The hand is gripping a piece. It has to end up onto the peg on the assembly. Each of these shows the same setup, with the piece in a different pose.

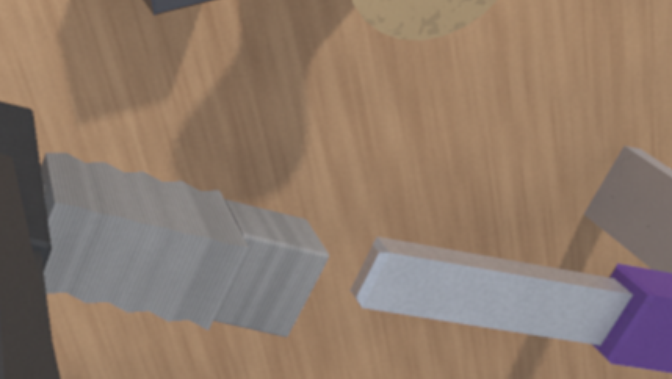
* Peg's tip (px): (364, 271)
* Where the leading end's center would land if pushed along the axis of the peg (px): (362, 288)

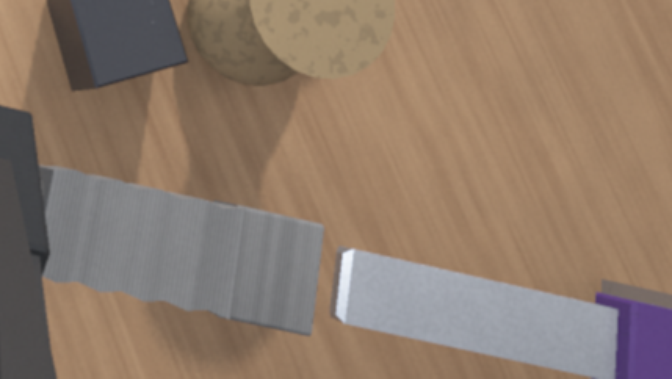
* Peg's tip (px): (336, 282)
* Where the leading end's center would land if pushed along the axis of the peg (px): (336, 282)
